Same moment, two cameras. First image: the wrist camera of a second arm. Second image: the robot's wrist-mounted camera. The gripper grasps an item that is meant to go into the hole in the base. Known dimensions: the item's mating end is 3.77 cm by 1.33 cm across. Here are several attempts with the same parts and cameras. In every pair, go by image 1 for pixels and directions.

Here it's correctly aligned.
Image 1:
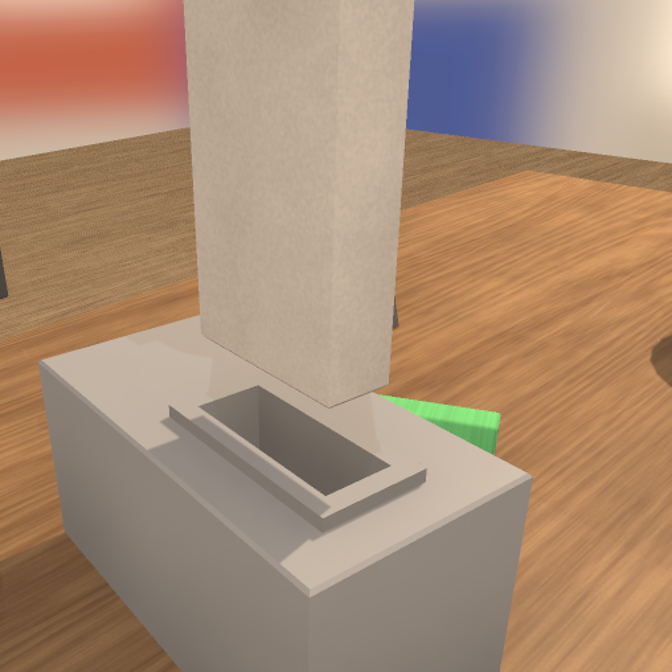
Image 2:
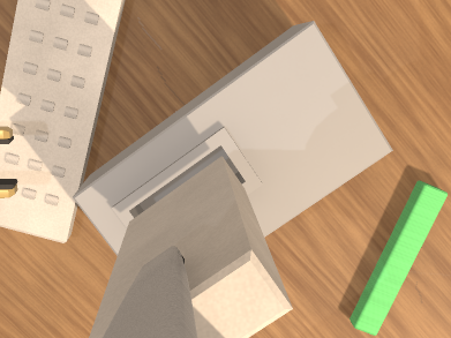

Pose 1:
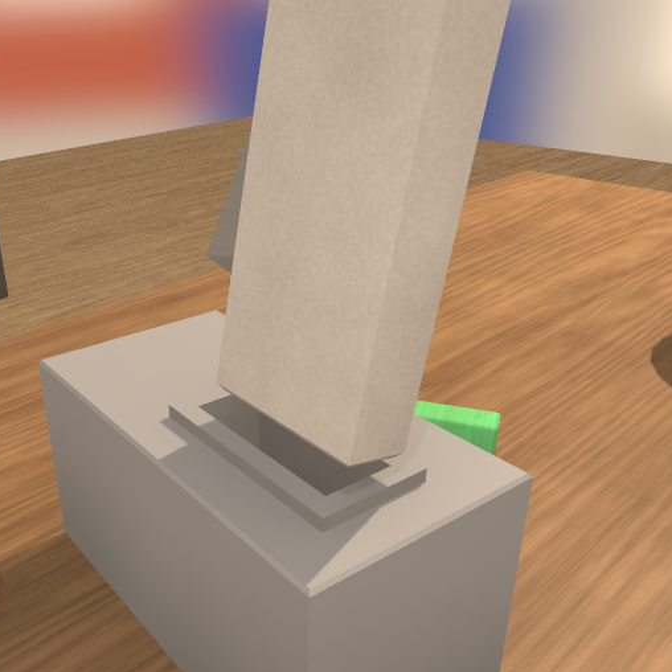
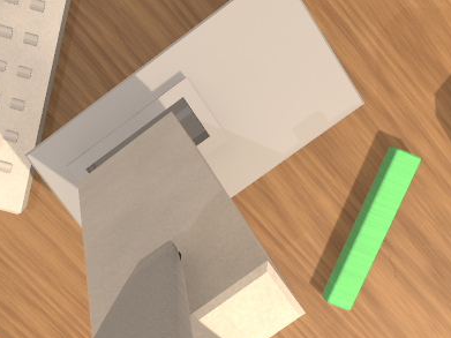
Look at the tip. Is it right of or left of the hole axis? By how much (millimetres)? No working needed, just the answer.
right, 2.8 mm
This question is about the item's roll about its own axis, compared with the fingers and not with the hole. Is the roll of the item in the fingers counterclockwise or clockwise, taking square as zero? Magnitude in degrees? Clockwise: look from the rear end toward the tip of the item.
counterclockwise, 1°

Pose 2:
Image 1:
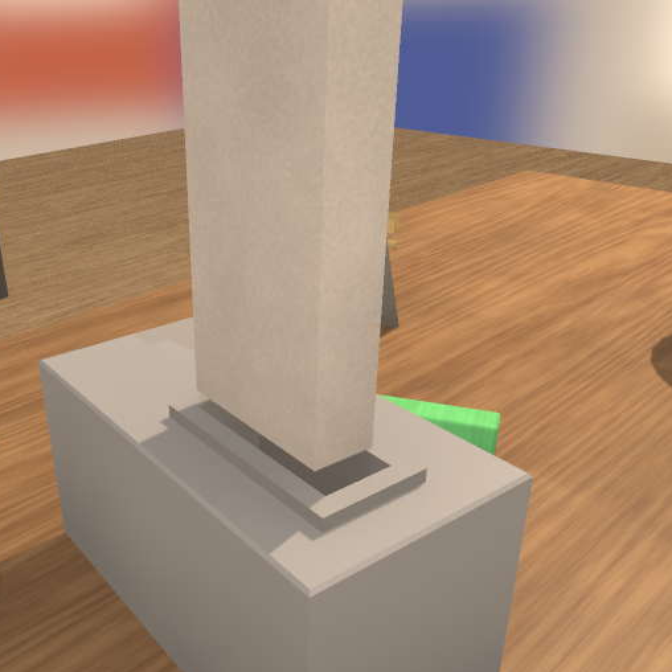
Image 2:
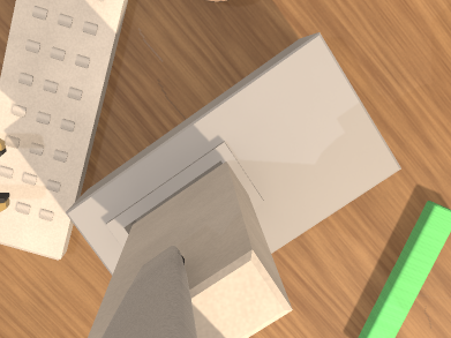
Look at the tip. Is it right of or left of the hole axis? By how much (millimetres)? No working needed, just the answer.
left, 1.8 mm
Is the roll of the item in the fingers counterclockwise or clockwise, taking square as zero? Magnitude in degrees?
clockwise, 1°
